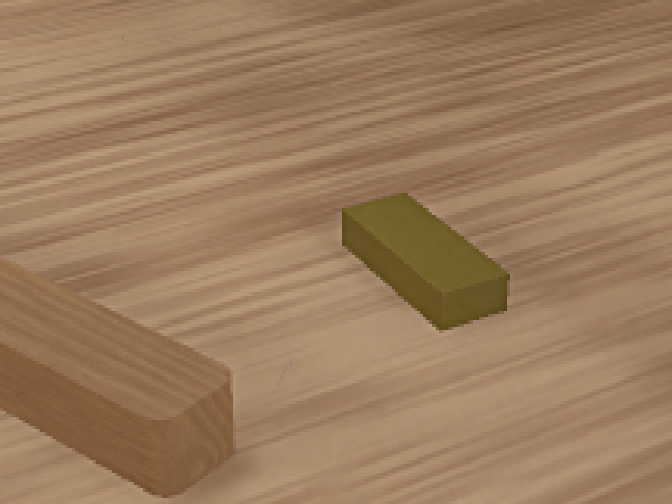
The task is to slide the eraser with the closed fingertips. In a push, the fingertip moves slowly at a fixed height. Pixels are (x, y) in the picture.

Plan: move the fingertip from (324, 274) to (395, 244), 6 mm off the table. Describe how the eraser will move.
It slides, and turns clockwise by about 35° (seen from above).
